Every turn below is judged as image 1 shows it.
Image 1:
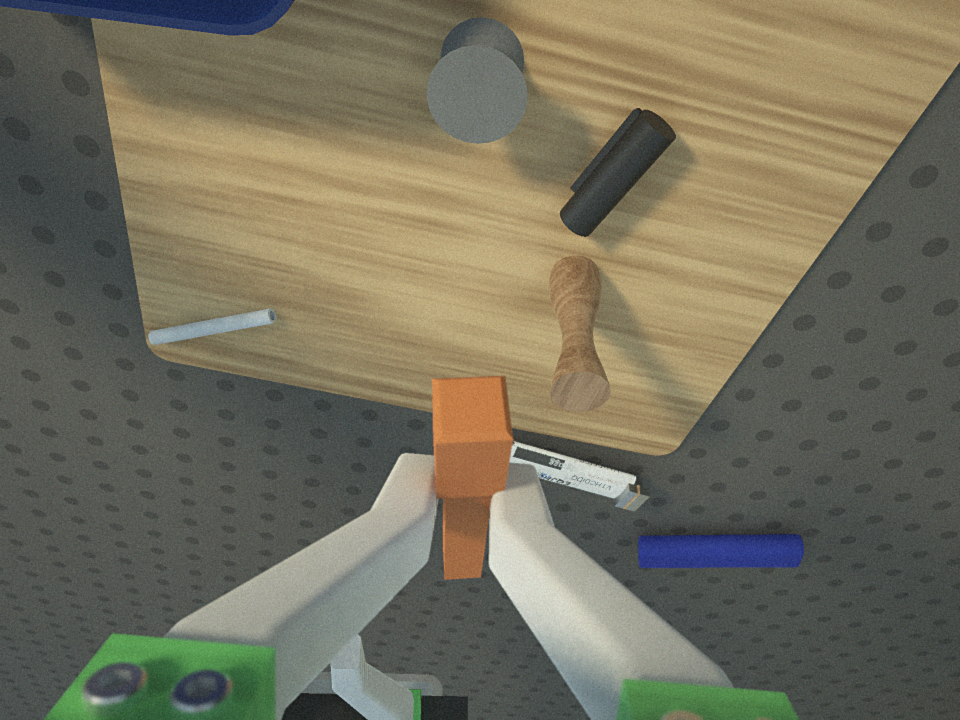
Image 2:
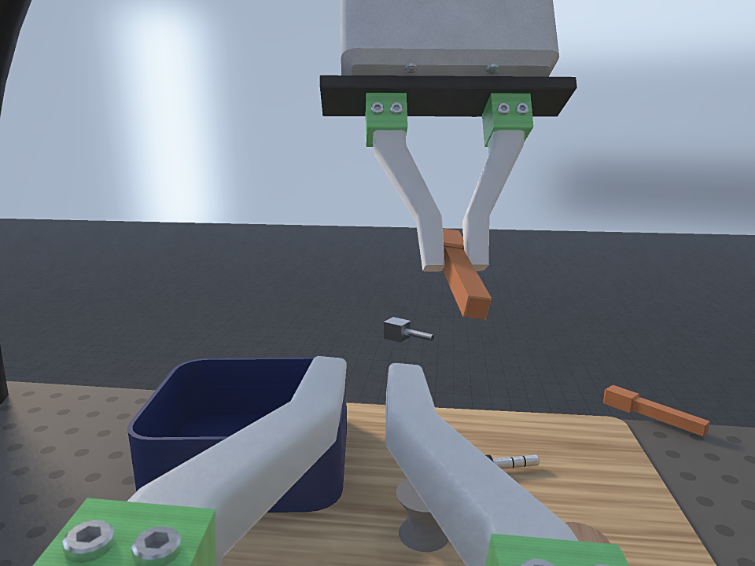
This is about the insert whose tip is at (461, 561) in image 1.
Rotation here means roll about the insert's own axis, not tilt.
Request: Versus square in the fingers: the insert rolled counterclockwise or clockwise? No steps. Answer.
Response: Counterclockwise
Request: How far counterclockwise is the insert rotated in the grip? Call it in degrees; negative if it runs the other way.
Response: 9
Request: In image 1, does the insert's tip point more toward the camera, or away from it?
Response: Away
